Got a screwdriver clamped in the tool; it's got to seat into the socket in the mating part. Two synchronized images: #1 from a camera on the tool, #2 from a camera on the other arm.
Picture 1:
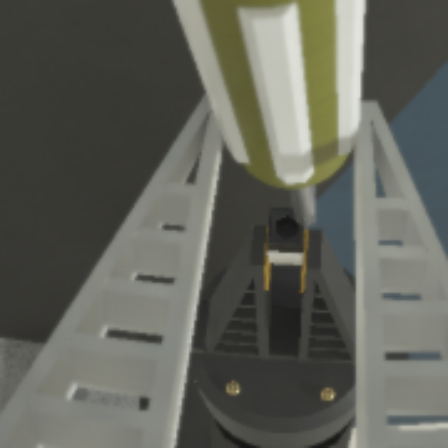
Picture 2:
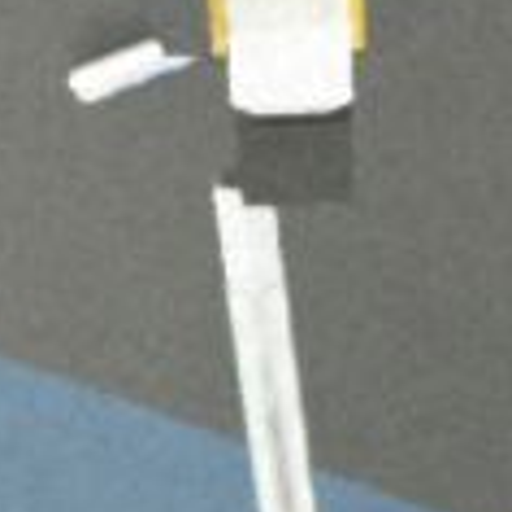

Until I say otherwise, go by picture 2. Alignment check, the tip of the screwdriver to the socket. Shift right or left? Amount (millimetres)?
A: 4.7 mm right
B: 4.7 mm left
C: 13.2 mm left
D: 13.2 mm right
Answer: A

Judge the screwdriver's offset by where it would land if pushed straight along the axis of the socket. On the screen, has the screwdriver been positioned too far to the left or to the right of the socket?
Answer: It has been positioned too far to the left.

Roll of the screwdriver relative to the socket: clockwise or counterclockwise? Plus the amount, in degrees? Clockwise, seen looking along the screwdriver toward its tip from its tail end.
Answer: Unclear from this view: somewhere between 4° clockwise and 24° counterclockwise. A closer look or another angle would help.

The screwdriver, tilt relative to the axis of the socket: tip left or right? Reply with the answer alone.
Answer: Left

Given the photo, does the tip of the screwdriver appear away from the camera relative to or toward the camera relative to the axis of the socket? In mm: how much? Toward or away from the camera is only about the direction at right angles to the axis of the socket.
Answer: Away, 2.7 mm

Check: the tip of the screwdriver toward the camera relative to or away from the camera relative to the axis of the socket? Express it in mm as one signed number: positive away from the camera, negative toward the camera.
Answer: 2.7
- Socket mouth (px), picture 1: (286, 226)
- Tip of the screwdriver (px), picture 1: (306, 217)
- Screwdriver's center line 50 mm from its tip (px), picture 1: (296, 153)
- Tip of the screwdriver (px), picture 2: (242, 176)
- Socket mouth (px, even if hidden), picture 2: (297, 177)
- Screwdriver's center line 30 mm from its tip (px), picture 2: (280, 451)
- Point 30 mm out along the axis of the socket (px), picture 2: (312, 452)
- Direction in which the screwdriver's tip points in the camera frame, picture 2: [-0.10, -0.89, -0.45]
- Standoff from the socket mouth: 1.2 mm
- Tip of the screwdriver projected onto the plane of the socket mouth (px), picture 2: (241, 165)
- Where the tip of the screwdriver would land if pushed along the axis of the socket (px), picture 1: (306, 218)
